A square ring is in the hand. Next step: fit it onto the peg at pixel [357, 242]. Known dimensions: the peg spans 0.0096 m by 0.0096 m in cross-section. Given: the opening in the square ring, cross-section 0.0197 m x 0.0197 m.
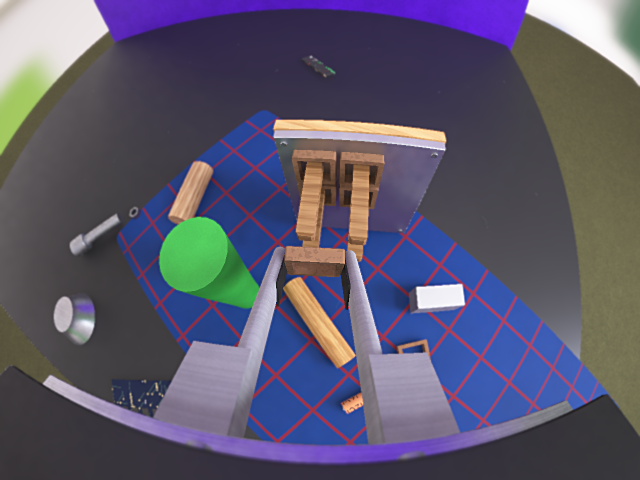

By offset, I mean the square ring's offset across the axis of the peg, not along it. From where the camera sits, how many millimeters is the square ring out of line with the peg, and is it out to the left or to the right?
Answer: 20.8 mm, to the left
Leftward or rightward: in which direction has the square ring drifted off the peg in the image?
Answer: Leftward
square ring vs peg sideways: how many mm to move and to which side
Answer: 20.8 mm, right
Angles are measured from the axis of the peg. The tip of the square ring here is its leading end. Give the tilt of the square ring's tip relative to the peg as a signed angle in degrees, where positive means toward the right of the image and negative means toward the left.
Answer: -3.6°
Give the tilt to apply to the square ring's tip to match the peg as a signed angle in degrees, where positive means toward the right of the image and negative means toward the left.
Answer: +3.6°
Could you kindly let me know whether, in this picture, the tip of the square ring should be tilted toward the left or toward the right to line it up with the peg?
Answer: The tip should be tilted toward the right.
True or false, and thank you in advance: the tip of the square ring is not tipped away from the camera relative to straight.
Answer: True
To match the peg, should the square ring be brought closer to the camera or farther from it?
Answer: Farther
